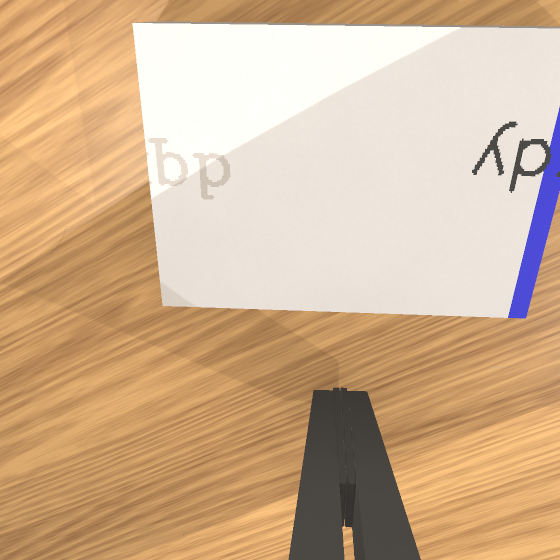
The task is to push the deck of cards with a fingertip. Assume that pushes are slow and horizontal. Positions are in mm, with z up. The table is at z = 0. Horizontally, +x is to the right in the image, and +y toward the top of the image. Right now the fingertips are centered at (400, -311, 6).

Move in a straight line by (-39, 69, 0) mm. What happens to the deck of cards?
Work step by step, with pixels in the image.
The push goes from (338, 407) to (178, 158).
In the image, it goes mostly up.
The center of mass is at (348, 175).
The push's line passes left of the center of mass.
Pushing up, left of the center of mass, turns it clockwise.
Answer: It slides, and turns clockwise by about 40° (seen from above).

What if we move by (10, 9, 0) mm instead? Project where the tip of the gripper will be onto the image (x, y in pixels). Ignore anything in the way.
(377, 382)
